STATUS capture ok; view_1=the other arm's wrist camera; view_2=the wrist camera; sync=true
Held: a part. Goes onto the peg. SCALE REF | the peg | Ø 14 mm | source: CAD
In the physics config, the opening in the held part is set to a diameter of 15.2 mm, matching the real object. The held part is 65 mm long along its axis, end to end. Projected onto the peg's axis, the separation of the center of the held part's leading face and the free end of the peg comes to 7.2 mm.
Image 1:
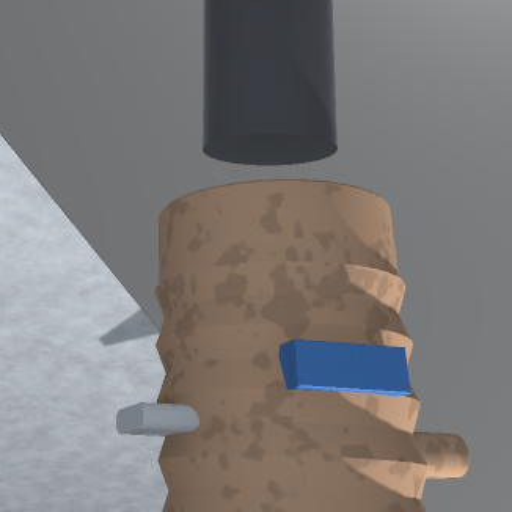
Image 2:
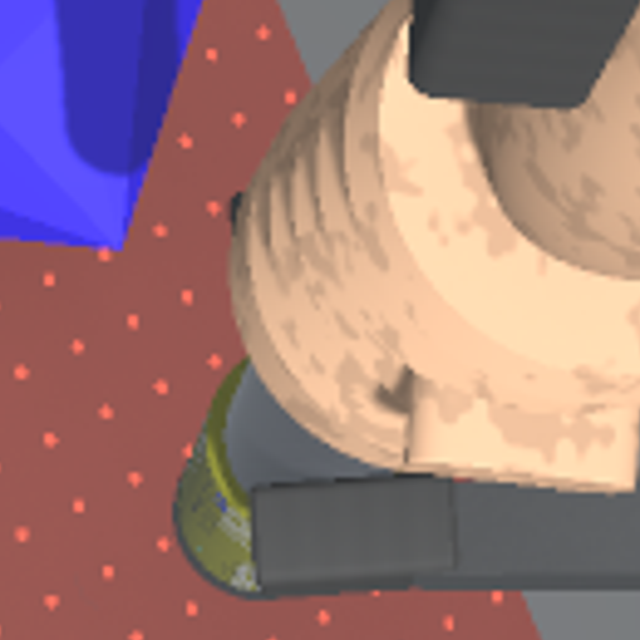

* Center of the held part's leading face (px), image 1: [270, 215]
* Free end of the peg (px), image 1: [268, 150]
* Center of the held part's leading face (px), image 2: [422, 276]
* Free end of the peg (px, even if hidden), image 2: [399, 301]
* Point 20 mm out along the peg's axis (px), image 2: [446, 229]
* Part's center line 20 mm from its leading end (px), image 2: [525, 201]
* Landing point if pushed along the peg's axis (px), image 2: [406, 300]
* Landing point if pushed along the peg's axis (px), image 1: [269, 149]
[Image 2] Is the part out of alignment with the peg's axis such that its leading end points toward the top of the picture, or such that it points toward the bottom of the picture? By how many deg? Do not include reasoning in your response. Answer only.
0.5° up
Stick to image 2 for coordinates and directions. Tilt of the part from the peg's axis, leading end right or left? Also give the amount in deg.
7.6° left
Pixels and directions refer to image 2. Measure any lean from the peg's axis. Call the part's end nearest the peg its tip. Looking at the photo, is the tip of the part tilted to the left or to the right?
To the left.
